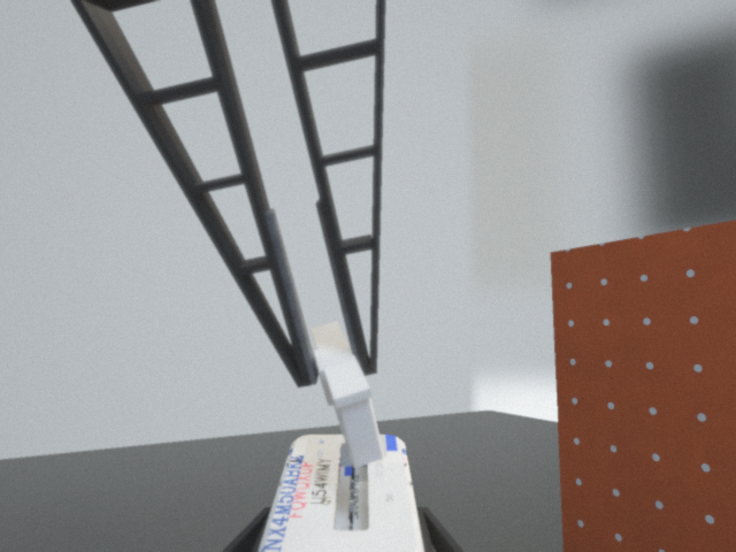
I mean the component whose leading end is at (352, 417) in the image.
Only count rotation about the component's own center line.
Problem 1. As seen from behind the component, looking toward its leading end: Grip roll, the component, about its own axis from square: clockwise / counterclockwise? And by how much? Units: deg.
counterclockwise, 14°

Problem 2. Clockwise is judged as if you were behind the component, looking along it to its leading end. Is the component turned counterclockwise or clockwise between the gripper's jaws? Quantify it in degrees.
counterclockwise, 14°

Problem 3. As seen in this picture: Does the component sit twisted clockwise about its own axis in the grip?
no
